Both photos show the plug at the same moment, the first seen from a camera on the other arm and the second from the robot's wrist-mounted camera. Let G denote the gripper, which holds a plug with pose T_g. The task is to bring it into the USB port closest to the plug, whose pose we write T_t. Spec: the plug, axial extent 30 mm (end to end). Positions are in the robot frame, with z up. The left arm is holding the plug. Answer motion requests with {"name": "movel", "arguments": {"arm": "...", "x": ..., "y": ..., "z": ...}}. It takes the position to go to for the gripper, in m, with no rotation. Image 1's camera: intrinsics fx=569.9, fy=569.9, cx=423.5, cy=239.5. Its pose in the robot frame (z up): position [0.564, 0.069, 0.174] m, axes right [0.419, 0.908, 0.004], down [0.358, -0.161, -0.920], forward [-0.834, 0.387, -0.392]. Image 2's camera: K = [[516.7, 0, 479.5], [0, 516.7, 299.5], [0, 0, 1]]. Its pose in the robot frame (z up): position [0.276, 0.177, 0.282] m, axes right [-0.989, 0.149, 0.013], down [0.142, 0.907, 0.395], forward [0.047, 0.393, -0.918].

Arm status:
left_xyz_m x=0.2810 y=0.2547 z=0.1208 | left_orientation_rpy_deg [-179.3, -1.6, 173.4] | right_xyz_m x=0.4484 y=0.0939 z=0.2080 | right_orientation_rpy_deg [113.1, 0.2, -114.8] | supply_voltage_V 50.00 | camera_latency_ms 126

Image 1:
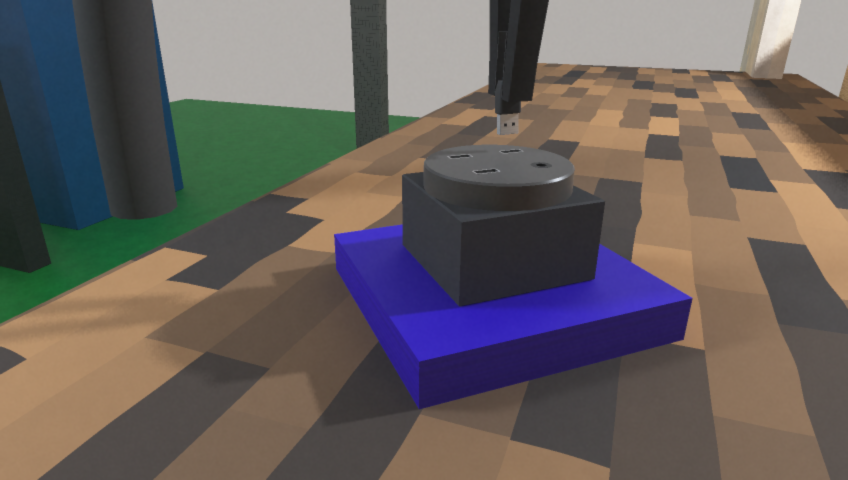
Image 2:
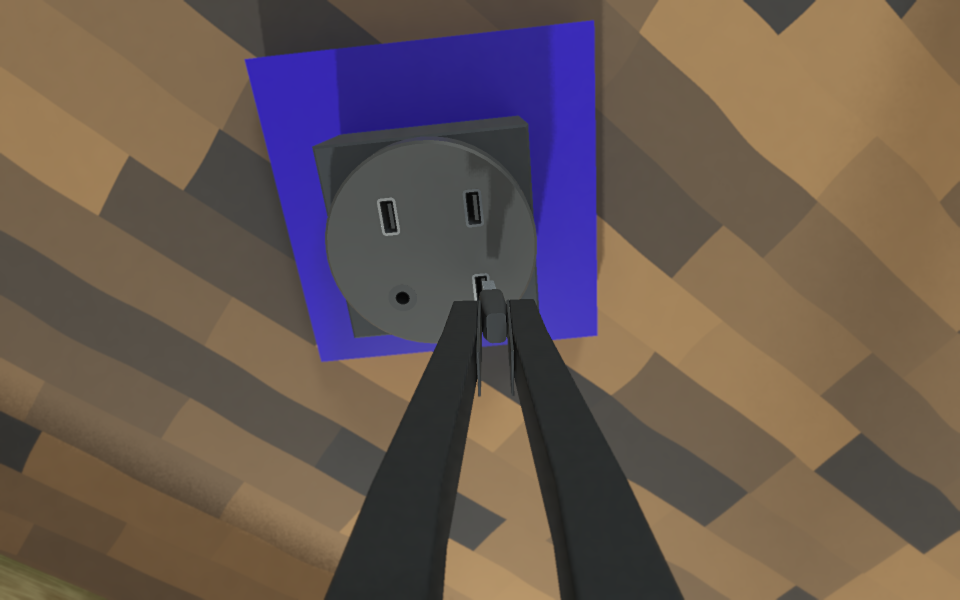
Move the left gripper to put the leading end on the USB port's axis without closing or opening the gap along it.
{"name": "movel", "arguments": {"arm": "left", "x": 0.2835, "y": 0.2564, "z": 0.1208}}
